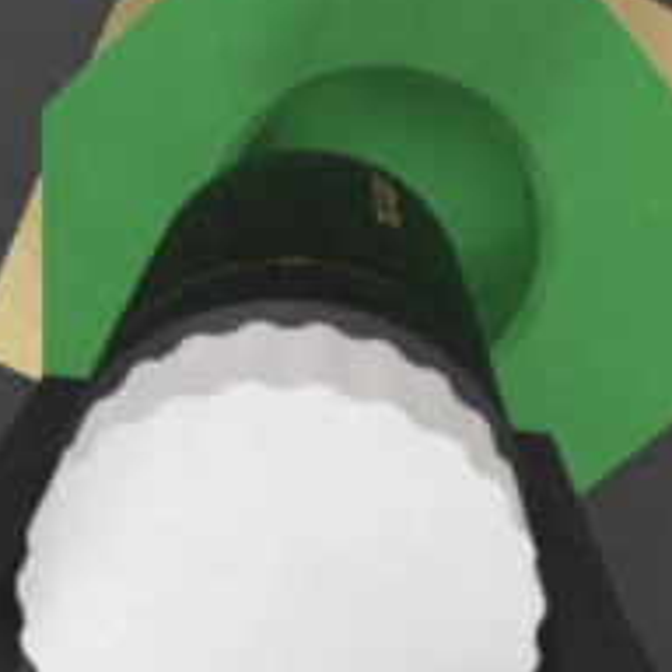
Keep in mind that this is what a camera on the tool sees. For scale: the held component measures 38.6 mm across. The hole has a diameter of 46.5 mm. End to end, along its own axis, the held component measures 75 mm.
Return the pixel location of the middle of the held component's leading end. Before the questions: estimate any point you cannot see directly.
[305, 301]
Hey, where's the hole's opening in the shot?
[379, 243]
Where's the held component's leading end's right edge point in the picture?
[446, 299]
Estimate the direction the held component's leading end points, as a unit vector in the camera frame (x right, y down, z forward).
[0.02, -0.32, 0.95]
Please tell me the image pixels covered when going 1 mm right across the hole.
7.1
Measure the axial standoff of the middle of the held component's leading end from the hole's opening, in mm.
25.0
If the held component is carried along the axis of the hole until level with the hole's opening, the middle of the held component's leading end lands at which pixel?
[310, 248]
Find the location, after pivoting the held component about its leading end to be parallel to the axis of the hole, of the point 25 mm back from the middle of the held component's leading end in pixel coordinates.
[299, 373]
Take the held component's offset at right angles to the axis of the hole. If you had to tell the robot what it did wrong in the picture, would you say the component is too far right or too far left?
I'd say it's too far left.
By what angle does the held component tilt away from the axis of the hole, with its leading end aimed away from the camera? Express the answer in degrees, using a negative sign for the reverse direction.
0.0
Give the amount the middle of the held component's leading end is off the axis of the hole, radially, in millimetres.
9.8
